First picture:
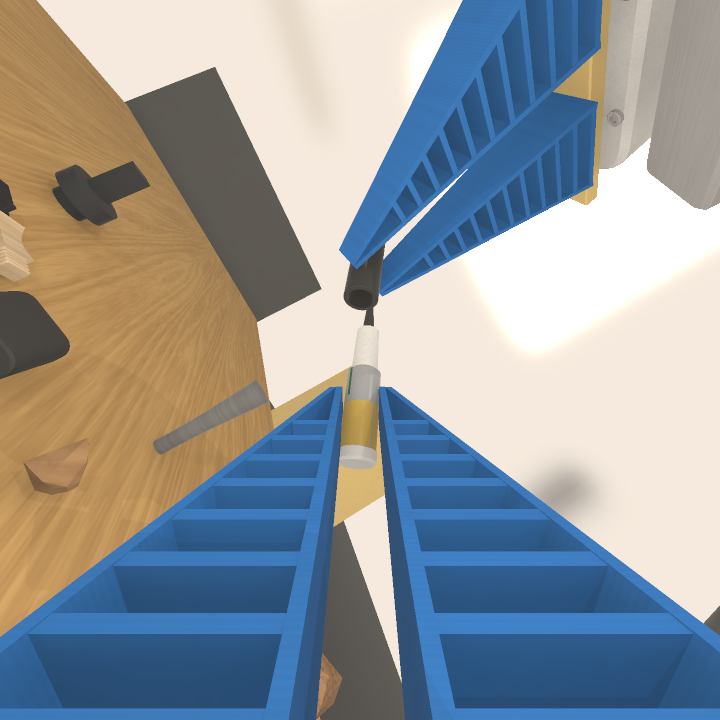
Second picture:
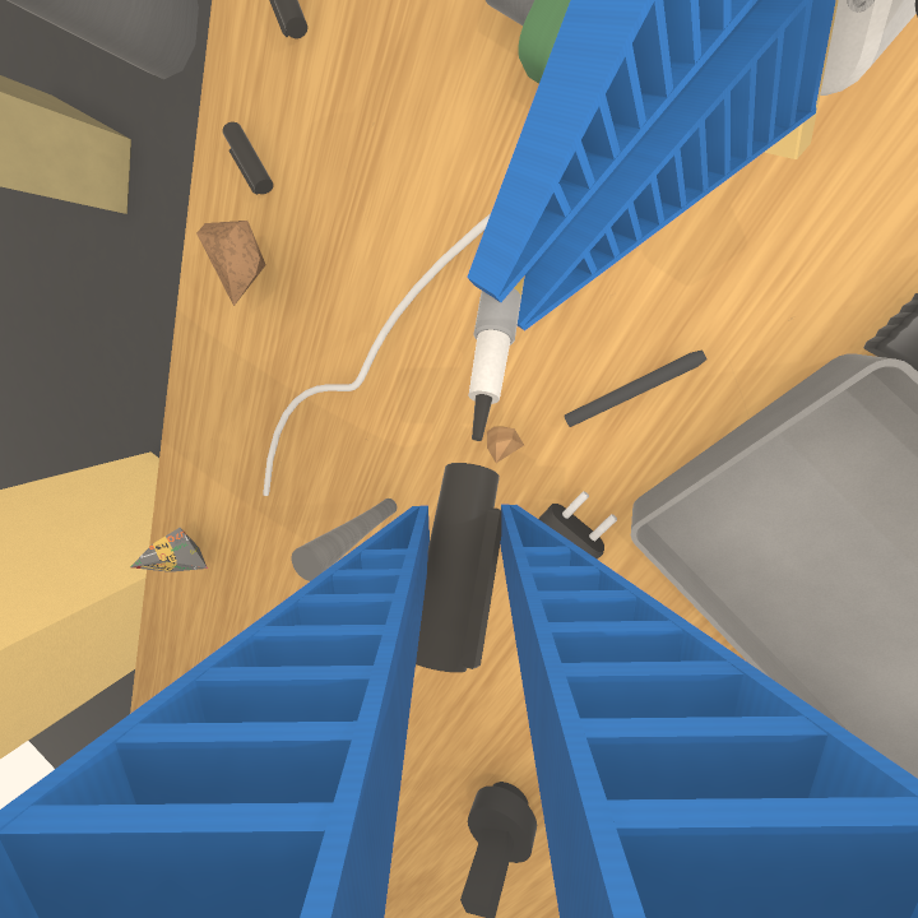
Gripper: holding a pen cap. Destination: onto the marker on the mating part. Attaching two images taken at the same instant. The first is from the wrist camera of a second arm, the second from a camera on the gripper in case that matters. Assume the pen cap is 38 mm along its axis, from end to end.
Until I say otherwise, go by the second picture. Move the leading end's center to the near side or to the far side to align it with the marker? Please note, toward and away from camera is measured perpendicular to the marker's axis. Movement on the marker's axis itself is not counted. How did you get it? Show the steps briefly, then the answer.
The second picture: leading end at (472, 471), marker at (476, 439)
The first picture: leading end at (360, 299), marker at (370, 308)
Let g be the gap along the axis, d the offset away from the second picture's camera, and s the offset to the right in the second picture
s ≈ 0.2 mm
In the second picture it looks 6.9 mm out along the axis: 0.96 g + 0.3 d = 6.9
In the first picture it looks -3.5 mm across the axis (right is positive): -0.83 d - 0.56 s = -3.5
Solving: g = 5.9 mm, d = 4.1 mm
Answer: Near side
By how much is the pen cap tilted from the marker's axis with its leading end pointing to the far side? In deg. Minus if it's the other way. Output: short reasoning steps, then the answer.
If it were straight, the pen cap would be seen about 77° from end-on
It's seen about 75° from end-on
Its tail end leans 77 - 75 = 2° to the near side, so its leading end points to the far side
Answer: +2
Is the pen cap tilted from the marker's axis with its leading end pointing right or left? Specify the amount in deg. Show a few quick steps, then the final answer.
Leading end at (472, 471)
30 mm back along its center line: (444, 617)
If it were straight, that would be at (447, 617)
The difference has a component of 2.9 px left
At about 5.1 px/mm, that's 2.9 / 5.1 = 0.6 mm
Its tail end leans asin(0.6 / 30) = 1° that way, so its leading end points right
Answer: Right, 1 degree
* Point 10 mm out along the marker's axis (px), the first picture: (372, 286)
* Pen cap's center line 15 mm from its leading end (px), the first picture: (365, 268)
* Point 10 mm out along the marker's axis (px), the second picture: (469, 485)
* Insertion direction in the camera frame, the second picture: [0.17, -0.95, 0.25]
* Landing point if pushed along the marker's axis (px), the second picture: (476, 444)
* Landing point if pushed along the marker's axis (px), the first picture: (359, 312)
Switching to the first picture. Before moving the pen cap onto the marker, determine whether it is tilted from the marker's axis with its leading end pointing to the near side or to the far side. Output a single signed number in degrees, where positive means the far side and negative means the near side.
0
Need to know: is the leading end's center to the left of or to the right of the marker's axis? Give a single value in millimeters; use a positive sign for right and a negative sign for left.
-3.4
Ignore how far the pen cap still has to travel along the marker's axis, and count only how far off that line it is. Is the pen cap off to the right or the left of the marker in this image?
The left
